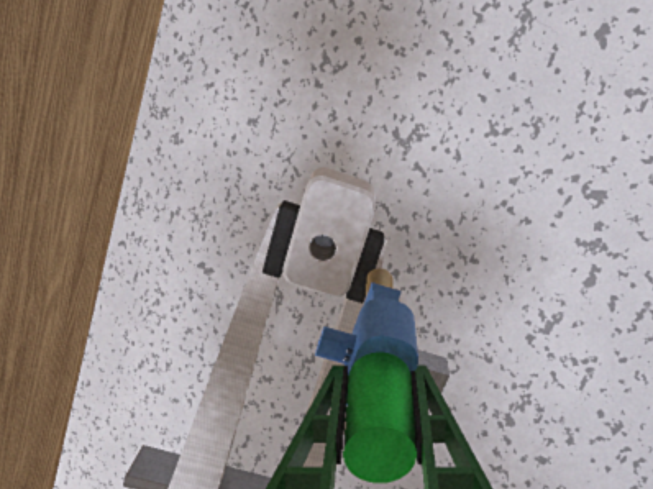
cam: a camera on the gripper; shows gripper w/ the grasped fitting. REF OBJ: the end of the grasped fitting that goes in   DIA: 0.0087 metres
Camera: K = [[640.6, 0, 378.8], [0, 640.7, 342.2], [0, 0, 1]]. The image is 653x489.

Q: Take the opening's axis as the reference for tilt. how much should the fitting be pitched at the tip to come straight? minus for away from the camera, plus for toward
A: -8°

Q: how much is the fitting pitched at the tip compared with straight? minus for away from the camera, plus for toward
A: +8°

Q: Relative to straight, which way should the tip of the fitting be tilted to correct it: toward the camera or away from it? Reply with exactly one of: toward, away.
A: away

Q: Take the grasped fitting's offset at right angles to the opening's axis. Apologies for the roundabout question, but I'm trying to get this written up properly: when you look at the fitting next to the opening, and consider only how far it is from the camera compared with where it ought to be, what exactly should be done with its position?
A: Move it closer to the camera

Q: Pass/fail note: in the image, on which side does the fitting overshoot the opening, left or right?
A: Right
